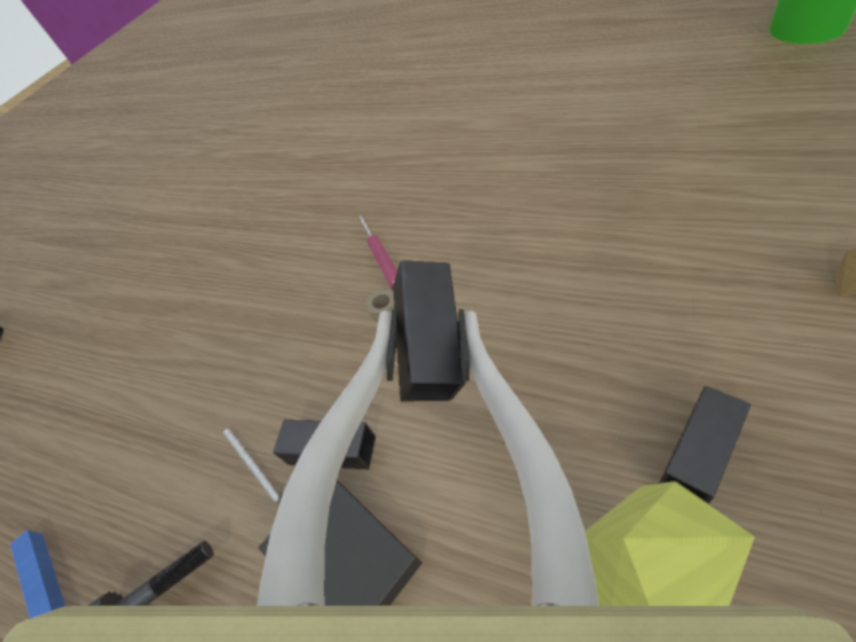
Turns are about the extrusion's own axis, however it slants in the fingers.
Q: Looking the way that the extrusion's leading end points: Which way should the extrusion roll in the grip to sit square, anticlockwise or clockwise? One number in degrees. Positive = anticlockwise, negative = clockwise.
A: 13
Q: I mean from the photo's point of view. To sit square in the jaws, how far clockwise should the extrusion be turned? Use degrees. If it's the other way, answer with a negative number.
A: -13
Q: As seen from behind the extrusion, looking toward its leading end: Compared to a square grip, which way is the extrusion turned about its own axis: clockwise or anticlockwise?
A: clockwise
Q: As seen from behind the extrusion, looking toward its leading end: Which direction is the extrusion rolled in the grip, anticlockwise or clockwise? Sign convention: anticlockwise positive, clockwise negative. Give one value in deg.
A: -13
